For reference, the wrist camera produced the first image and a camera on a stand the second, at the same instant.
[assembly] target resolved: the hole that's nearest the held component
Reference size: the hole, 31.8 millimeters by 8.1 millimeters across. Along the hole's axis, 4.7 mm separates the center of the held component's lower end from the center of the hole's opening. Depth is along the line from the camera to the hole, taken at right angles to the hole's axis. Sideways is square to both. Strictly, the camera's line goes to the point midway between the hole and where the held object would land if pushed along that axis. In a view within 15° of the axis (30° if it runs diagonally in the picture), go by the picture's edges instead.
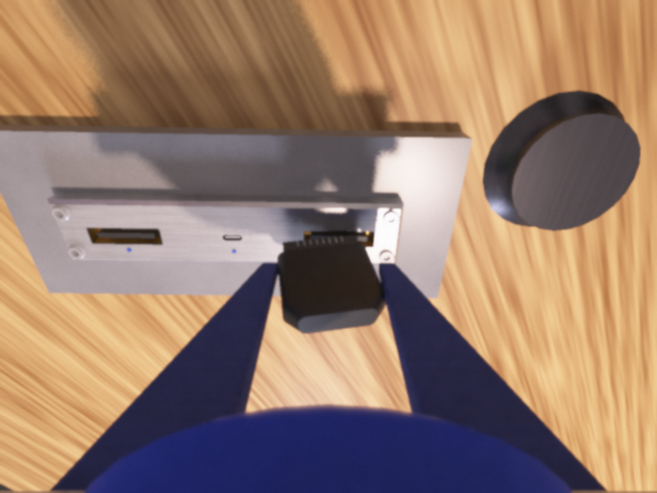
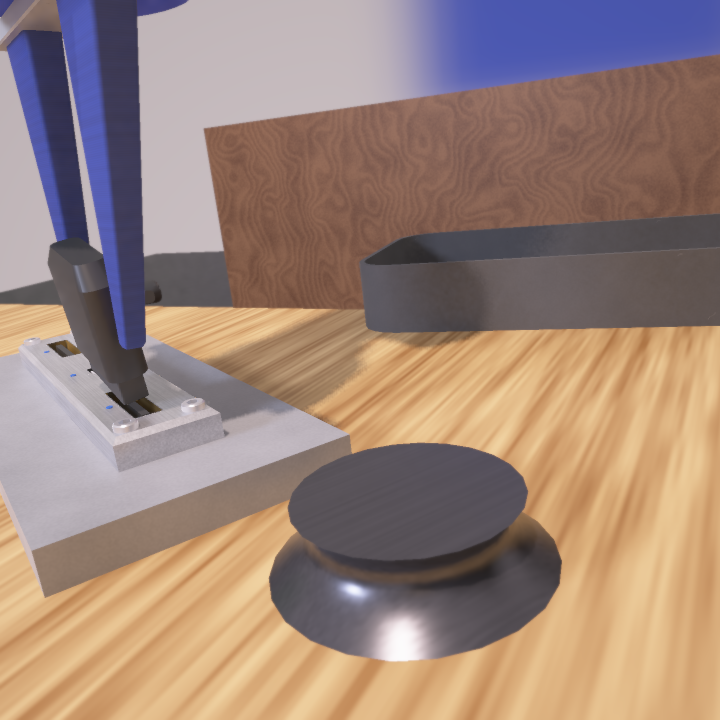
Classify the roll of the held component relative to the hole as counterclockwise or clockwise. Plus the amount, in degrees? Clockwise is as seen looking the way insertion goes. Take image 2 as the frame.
1 degree counterclockwise

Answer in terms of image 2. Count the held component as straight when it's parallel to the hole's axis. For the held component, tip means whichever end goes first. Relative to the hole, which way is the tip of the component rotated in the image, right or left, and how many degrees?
Right, 5 degrees

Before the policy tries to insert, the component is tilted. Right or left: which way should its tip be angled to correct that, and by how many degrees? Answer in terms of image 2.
Left, 5 degrees

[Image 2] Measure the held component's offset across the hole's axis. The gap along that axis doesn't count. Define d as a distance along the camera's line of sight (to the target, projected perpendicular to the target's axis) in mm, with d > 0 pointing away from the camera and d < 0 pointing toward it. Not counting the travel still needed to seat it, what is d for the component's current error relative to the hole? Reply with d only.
8.3

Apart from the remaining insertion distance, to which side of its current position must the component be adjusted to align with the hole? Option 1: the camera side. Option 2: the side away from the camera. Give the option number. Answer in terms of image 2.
1

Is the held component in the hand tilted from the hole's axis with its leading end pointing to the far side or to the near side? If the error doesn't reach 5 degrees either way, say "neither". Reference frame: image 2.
Far side

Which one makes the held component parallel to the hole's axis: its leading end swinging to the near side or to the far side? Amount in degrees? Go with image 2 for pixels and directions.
12 degrees to the near side
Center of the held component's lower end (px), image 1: (319, 245)
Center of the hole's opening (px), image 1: (339, 239)
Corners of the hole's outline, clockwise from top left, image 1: (303, 230), (375, 231), (373, 247), (303, 246)
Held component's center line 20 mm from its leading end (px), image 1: (327, 276)
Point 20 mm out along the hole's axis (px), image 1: (340, 264)
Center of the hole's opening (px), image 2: (132, 401)
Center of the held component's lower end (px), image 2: (119, 381)
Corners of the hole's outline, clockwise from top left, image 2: (104, 393), (130, 386), (162, 410), (134, 418)
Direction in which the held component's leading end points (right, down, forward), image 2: [0.10, 0.86, 0.50]
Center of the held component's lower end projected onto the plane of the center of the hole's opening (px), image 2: (122, 395)
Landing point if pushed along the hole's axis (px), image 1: (319, 240)

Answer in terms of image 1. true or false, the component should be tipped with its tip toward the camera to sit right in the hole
false

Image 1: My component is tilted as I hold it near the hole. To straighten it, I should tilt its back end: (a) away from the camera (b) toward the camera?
b
